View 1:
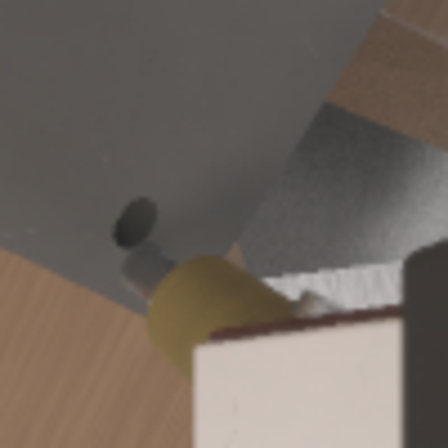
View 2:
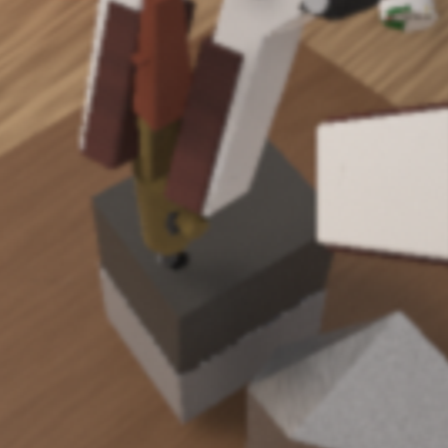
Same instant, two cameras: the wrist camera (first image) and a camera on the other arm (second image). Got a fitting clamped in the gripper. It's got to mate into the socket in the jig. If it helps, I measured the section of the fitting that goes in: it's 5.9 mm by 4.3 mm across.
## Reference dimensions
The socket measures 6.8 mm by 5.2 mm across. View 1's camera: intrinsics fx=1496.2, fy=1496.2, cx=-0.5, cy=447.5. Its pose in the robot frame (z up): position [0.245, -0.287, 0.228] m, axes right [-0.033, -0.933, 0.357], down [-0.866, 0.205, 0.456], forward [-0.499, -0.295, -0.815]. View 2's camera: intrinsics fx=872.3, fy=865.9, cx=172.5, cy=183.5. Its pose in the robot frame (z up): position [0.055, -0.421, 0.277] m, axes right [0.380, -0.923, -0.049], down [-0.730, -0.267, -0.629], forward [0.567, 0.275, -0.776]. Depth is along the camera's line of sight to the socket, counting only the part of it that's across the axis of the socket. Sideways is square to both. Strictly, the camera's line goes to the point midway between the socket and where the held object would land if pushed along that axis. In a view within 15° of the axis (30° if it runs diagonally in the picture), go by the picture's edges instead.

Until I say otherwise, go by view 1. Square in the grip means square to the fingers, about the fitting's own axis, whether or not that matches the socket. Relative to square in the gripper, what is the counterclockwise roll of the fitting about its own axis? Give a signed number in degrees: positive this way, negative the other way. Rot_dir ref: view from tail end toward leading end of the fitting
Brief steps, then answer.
Across its leading end, its midline runs from (126, 285) to (151, 242)
Square in the fingers, that would run from (133, 286) to (144, 240)
So it's rolled about 19° clockwise
Answer: -19

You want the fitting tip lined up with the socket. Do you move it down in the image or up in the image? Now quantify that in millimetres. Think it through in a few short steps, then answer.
Leading end at (138, 264), socket at (135, 223)
Gap along the axis ≈ 4.5 mm
Pushed straight in, it lands at (120, 249)
Its miss has a component of 29.5 px down in the image
Scale that way ≈ 8.41 px/mm
Offset = 29.5 / 8.41 = 3.5 mm
Answer: 3.5 mm up

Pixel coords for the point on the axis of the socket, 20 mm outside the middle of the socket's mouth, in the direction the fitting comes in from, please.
(224, 290)

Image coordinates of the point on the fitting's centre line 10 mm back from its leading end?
(182, 298)

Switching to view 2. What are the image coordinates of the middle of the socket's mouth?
(178, 260)

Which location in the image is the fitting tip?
(167, 258)

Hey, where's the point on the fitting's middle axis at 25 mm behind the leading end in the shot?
(166, 208)

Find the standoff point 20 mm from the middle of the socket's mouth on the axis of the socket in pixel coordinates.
(178, 222)

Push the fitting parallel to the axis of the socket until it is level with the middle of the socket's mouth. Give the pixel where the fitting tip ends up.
(168, 266)
